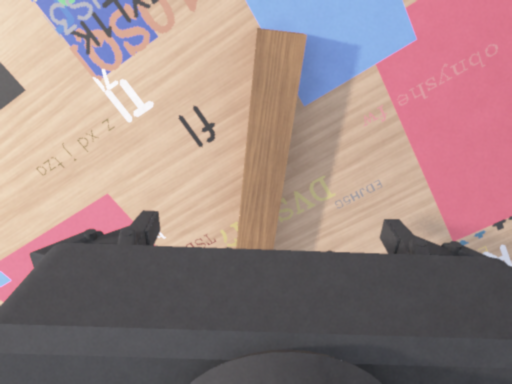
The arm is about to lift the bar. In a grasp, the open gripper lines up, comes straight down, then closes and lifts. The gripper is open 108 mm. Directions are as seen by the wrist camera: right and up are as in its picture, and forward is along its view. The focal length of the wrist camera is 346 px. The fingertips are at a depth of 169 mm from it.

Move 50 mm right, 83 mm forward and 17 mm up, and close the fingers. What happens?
A finger hits the bar on the way in.
